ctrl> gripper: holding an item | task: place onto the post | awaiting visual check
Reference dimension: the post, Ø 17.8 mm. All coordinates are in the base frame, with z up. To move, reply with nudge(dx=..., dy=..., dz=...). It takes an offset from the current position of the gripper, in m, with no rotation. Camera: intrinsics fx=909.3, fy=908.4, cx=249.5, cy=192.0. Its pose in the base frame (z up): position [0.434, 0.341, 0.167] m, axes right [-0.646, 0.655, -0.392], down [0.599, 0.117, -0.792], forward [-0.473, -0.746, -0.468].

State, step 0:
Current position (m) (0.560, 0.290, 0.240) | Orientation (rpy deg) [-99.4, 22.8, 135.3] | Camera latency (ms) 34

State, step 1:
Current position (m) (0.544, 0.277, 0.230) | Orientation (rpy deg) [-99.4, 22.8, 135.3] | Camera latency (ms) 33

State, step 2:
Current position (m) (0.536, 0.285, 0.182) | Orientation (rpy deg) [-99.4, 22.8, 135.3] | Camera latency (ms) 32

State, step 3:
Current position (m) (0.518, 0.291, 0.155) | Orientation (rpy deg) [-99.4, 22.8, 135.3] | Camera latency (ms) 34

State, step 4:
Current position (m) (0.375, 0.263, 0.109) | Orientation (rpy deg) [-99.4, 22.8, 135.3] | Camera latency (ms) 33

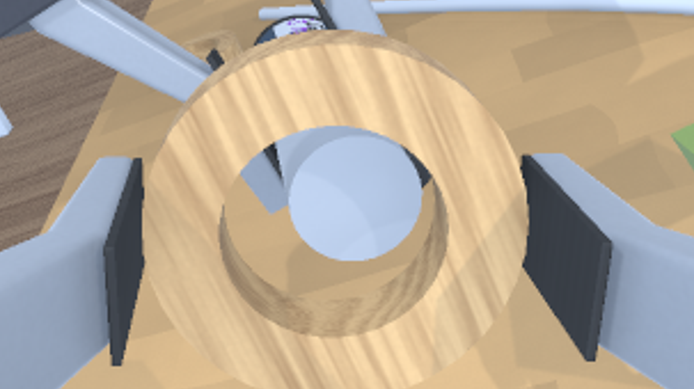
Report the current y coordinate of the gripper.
0.263 m

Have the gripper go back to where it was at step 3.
nudge(dx=0.143, dy=0.028, dz=0.046)

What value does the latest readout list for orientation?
[-99.4, 22.8, 135.3]
